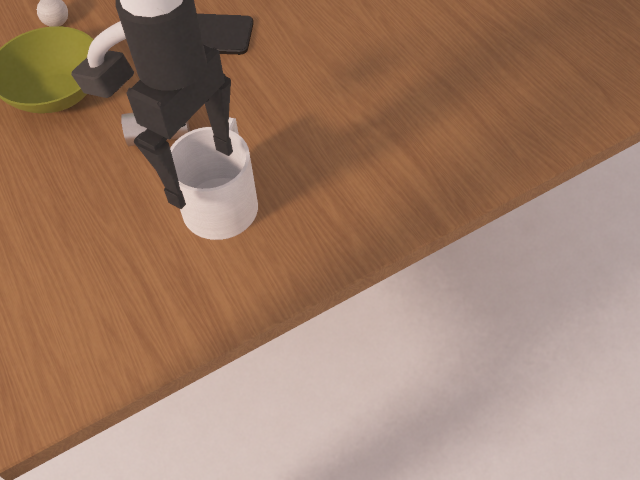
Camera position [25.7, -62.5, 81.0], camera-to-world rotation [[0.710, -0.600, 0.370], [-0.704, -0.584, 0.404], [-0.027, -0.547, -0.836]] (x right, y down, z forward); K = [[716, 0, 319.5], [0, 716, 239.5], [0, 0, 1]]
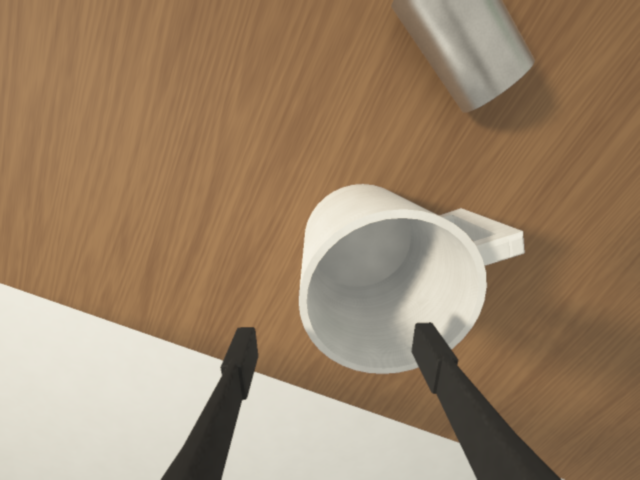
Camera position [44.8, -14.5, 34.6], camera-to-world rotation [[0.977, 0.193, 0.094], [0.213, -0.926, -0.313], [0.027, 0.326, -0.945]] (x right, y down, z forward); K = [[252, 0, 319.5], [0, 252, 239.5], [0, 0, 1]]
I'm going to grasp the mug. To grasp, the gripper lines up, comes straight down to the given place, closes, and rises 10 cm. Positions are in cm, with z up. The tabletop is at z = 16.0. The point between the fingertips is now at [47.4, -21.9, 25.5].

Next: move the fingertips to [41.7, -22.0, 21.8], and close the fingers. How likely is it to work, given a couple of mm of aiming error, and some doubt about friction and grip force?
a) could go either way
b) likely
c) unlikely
c
